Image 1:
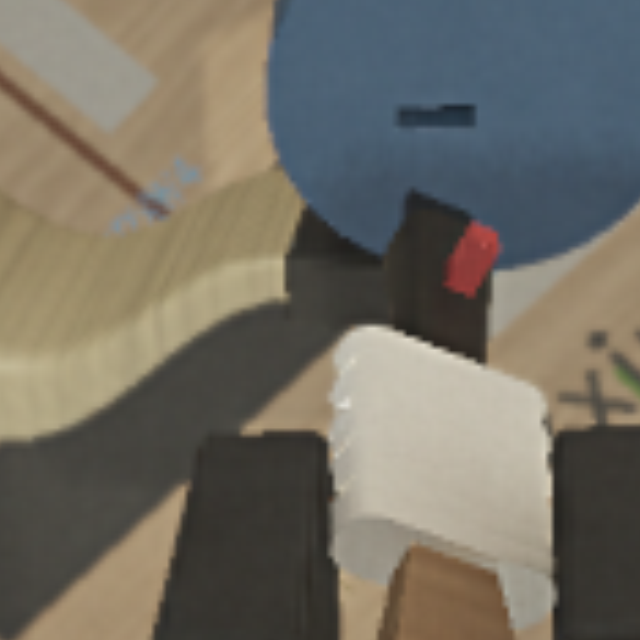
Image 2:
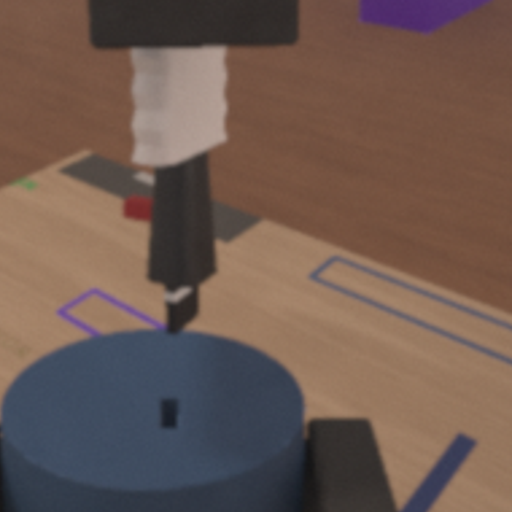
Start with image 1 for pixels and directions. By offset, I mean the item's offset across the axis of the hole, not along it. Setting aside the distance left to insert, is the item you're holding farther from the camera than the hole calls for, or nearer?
Farther

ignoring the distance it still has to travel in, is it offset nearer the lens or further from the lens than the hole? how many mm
further from the lens, 1.6 mm

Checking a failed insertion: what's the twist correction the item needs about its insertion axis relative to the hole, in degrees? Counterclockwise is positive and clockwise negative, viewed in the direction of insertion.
28.5°

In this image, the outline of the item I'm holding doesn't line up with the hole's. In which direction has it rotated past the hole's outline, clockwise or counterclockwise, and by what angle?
Clockwise, 28.5°.

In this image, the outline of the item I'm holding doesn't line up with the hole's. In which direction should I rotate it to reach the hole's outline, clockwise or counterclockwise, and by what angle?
Counterclockwise, 28.5°.
